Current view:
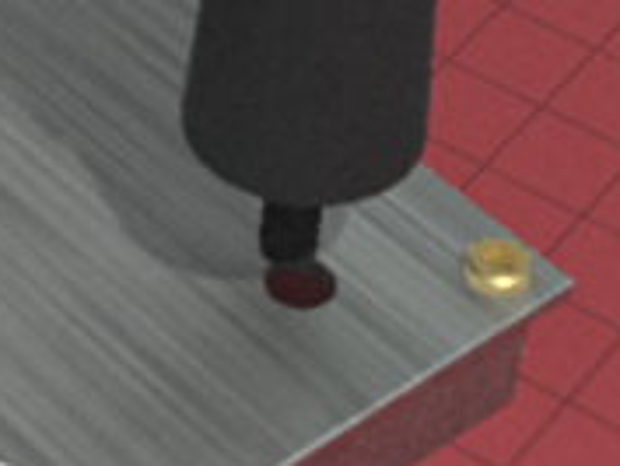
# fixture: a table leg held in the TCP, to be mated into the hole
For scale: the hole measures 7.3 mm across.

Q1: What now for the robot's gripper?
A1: Move the table leg 2 mm right and 2 mm closer to the camera. Then guide it straight in.
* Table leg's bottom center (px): [287, 248]
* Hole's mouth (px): [300, 282]
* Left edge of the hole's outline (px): [263, 277]
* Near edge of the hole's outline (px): [296, 309]
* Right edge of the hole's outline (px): [337, 287]
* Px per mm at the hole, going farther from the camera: 7.2

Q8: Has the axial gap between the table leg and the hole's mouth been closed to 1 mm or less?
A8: No
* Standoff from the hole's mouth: 3 mm
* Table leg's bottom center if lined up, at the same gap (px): [302, 264]
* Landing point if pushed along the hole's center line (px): [285, 267]
